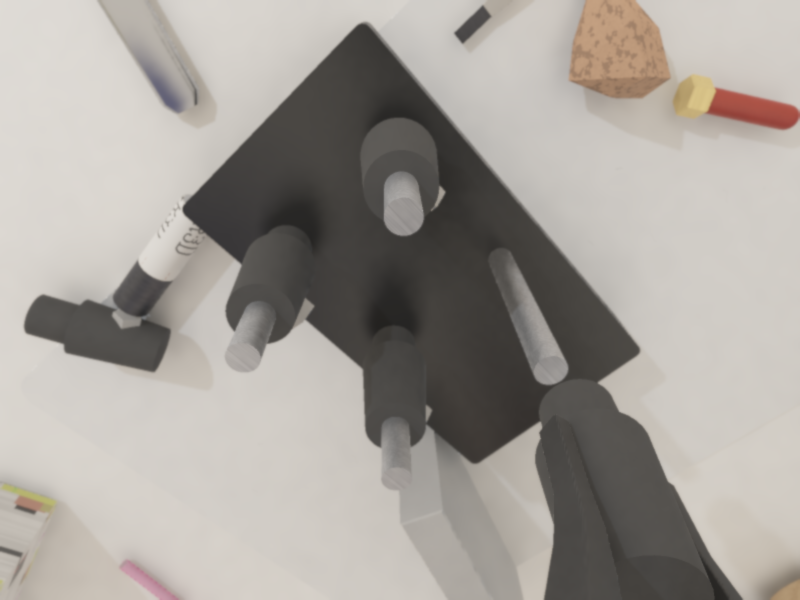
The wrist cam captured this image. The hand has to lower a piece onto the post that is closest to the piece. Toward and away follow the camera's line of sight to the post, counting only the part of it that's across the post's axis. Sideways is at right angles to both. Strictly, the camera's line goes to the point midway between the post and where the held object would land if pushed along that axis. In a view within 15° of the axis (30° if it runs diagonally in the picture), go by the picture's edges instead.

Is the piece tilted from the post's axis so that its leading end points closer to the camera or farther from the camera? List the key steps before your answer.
Leading end at [576, 410]
30 mm back along its center line: [613, 514]
If it were straight, that would be at [630, 524]
The difference has a component of 13.6 px closer to the camera
At about 4.13 px/mm, that's 13.6 / 4.13 = 3.3 mm
Its rear end leans asin(3.3 / 30) = 6° that way, so its leading end points farther from the camera
=> farther
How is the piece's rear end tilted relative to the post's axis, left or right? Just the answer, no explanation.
left
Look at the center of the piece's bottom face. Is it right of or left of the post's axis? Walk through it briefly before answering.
Leading end at [576, 410], post at [550, 370]
Gap along the axis ≈ 15.0 mm
Pushed straight on, it lands at [557, 370]
Its miss has a component of 6.2 px right
Scale that way ≈ 4.29 px/mm
Offset = 6.2 / 4.29 = 1.4 mm
=> right
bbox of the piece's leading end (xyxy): [538, 378, 614, 440]
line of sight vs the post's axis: 38°
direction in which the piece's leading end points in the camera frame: [0.06, -0.39, 0.92]
